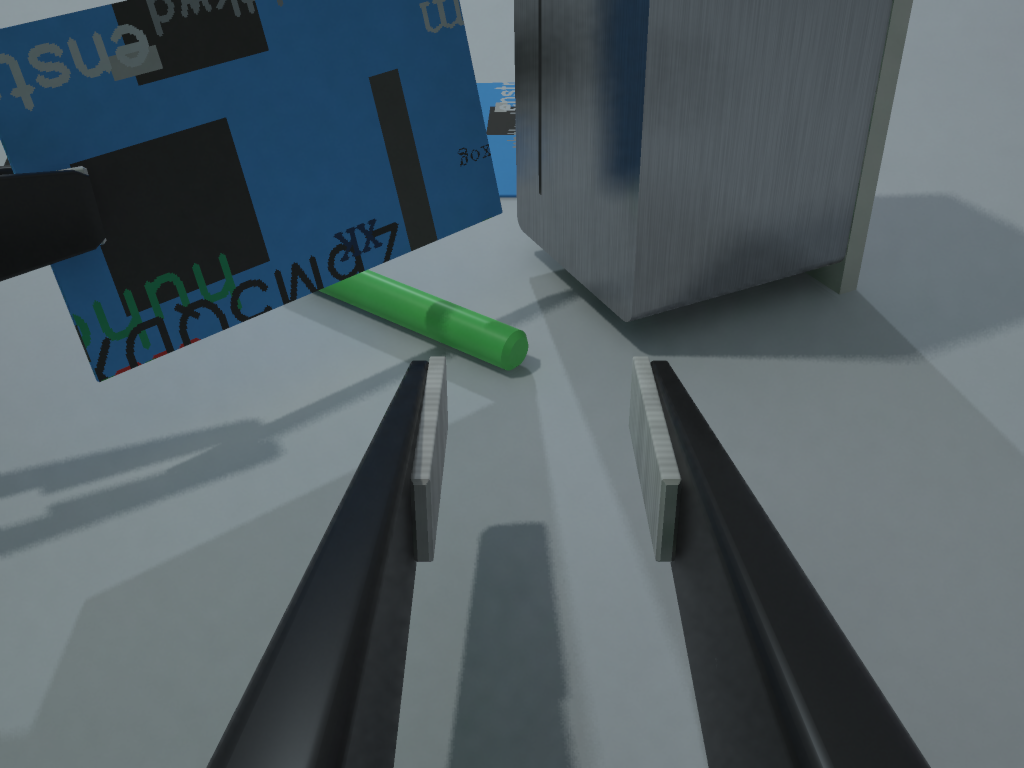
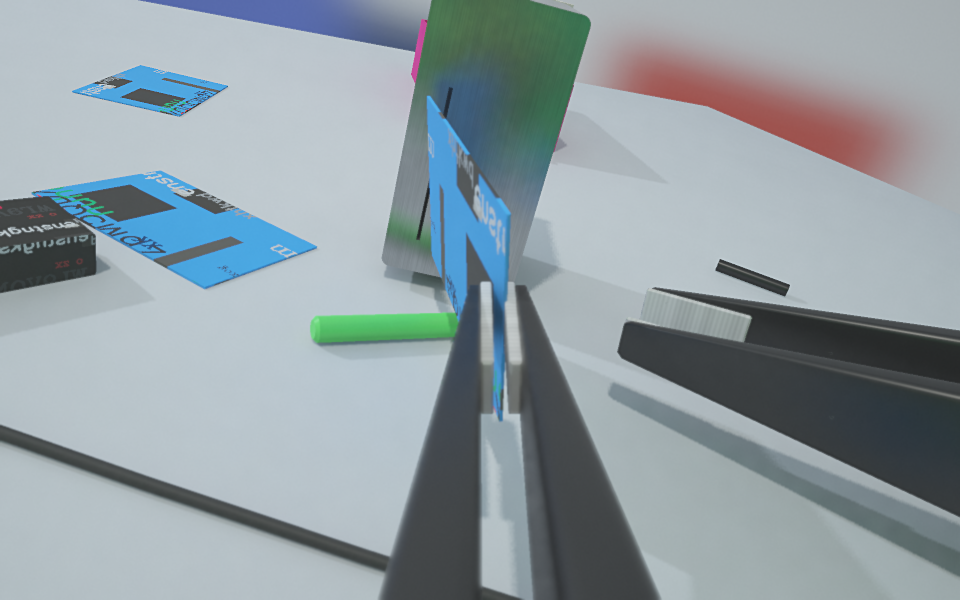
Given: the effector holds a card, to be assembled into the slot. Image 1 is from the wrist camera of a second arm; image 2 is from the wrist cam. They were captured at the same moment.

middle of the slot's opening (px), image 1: (540,67)
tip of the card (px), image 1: (474,78)
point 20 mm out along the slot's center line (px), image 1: (447,83)
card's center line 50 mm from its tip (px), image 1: (245,153)
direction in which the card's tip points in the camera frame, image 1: [0.75, -0.40, 0.52]
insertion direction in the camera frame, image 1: [0.90, -0.26, 0.35]
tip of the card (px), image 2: (430,180)
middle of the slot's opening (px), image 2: (433,167)
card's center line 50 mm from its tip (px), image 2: (466,251)
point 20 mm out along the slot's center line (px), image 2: (429,185)
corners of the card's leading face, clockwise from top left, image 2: (426,100), (429,100), (434,250), (431,251)
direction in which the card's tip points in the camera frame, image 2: [-0.25, -0.52, 0.82]
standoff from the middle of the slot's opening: 14.2 mm
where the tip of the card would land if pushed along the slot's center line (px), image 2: (433,167)
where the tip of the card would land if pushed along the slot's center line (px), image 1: (540,67)
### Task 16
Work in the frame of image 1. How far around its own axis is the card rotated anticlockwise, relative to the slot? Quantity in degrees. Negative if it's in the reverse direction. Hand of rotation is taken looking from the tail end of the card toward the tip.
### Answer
14
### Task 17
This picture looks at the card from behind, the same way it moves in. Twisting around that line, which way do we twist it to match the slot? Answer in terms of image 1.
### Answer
Clockwise.
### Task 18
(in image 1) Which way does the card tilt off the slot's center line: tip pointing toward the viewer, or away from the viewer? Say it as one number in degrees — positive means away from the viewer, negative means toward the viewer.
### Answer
14
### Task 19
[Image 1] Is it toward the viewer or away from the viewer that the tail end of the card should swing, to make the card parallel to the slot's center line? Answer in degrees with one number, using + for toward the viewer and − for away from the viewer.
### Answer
-14
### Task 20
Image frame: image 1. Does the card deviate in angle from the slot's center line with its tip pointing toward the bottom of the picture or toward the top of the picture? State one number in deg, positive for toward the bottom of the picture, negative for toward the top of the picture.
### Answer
-6
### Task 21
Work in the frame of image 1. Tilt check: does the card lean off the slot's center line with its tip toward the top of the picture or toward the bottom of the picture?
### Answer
up
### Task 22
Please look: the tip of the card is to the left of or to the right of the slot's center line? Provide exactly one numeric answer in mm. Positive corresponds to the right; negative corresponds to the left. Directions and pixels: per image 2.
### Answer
0.0
